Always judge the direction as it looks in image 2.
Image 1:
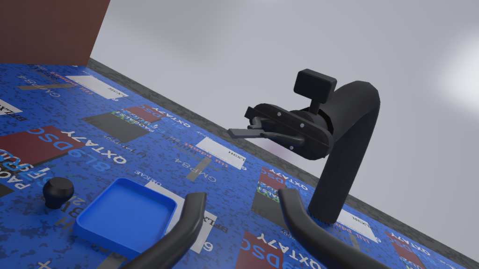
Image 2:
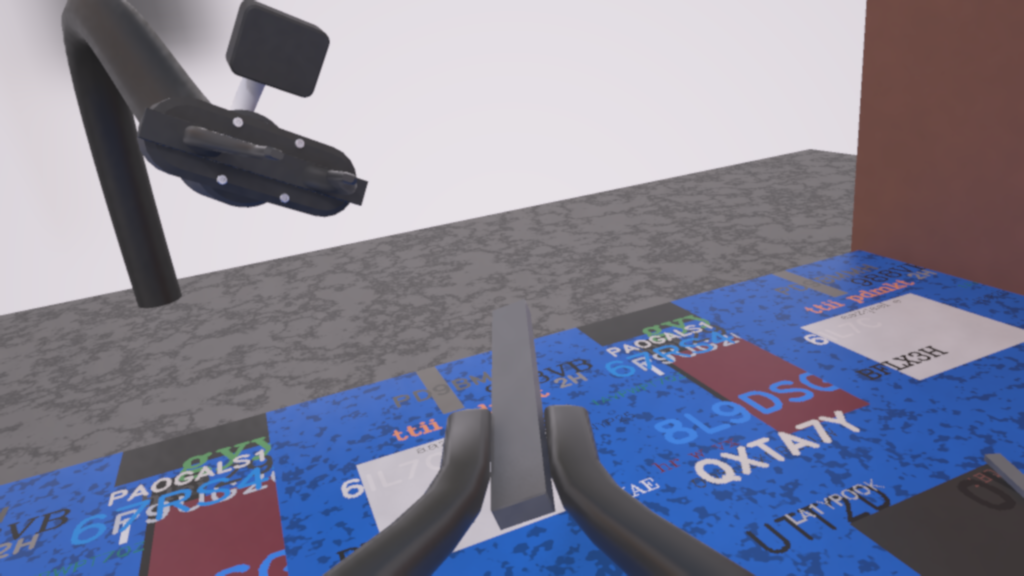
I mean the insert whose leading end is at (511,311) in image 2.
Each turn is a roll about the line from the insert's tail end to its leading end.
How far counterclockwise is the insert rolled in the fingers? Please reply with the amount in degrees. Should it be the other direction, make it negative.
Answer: 20
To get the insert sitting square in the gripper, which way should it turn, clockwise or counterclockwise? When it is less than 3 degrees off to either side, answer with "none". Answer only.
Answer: clockwise
